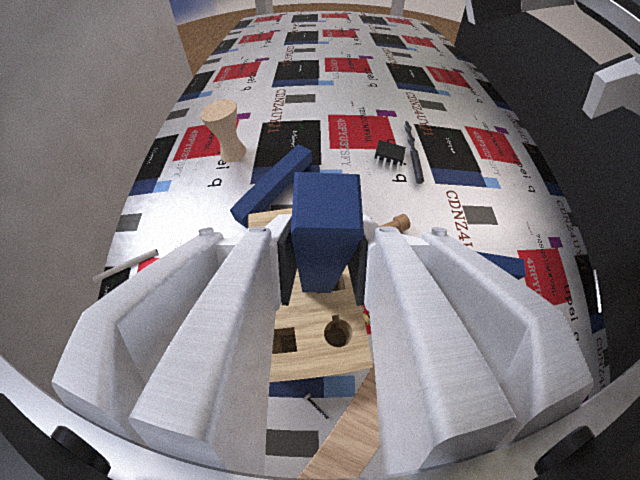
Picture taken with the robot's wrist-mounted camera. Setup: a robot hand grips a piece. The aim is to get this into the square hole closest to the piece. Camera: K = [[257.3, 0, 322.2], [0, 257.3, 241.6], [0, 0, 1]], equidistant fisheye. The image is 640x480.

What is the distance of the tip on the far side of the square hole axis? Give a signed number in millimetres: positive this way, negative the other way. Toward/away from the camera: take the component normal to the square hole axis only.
-1.2
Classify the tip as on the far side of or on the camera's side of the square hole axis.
camera's side
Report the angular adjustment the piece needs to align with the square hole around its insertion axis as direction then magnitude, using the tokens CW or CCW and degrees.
CCW 8
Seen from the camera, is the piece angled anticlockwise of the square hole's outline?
No
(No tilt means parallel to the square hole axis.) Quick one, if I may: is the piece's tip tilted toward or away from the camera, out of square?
Away
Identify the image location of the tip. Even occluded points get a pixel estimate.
[316, 279]
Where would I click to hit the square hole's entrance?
[329, 278]
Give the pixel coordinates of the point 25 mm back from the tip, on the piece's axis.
[317, 270]
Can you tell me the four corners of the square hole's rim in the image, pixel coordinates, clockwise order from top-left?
[313, 266], [340, 262], [345, 289], [317, 293]
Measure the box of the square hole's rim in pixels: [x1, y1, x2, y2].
[313, 262, 345, 293]
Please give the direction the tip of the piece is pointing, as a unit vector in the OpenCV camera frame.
[-0.05, 0.33, 0.94]
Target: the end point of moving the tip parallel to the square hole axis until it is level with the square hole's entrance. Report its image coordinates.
[316, 279]
